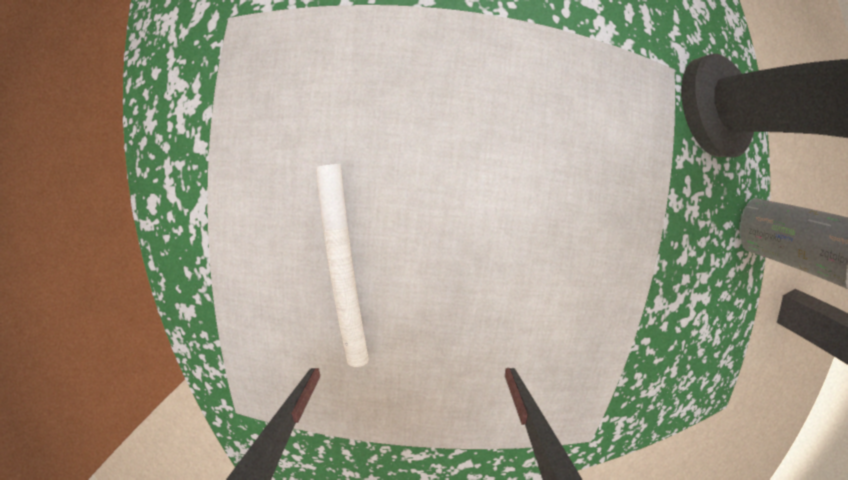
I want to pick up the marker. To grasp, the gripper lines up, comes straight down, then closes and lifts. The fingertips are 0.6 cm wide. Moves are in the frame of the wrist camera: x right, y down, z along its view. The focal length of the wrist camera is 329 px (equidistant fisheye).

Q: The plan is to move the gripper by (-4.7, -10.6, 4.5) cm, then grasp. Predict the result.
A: It's held firmly, and lifts cleanly.
